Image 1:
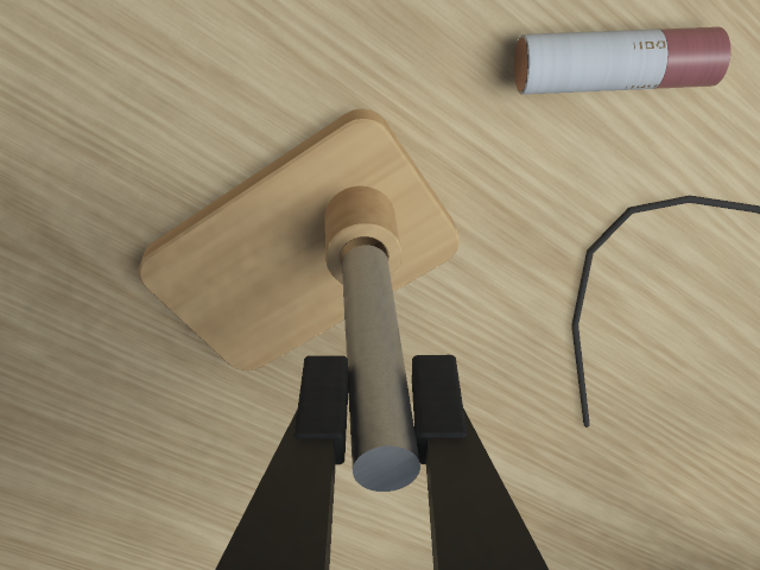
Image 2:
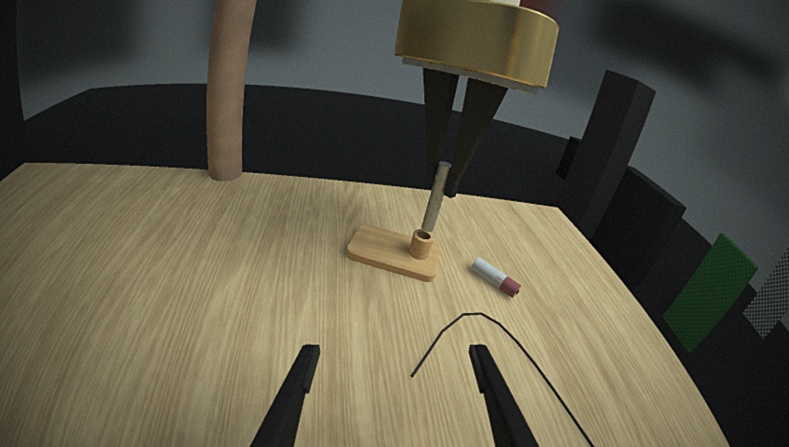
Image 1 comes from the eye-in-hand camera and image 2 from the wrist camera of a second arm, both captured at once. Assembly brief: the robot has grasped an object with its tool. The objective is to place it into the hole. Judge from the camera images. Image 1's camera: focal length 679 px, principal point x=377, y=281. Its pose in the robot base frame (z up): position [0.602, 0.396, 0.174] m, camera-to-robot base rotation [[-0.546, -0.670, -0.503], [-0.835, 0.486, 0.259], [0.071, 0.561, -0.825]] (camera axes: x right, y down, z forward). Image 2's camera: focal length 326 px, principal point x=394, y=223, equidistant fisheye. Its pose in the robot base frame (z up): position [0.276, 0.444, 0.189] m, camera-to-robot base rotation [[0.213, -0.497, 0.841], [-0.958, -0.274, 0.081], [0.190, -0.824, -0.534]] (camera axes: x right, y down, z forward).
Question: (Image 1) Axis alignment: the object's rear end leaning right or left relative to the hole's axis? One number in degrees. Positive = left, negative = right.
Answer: 0

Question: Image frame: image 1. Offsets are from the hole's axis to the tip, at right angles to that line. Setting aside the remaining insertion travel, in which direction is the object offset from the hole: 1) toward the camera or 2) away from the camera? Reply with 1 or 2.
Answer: 1

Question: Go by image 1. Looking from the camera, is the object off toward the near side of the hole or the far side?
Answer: Near side
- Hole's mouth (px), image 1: x=364, y=258
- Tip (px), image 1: x=365, y=265
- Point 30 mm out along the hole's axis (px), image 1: x=371, y=332
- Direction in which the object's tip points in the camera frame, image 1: [-0.07, -0.56, 0.82]
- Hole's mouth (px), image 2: x=423, y=235
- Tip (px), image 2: x=427, y=228
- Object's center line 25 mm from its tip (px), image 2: x=434, y=204
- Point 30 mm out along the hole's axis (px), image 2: x=432, y=206
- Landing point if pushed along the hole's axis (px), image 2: x=425, y=234
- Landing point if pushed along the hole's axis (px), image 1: x=363, y=250
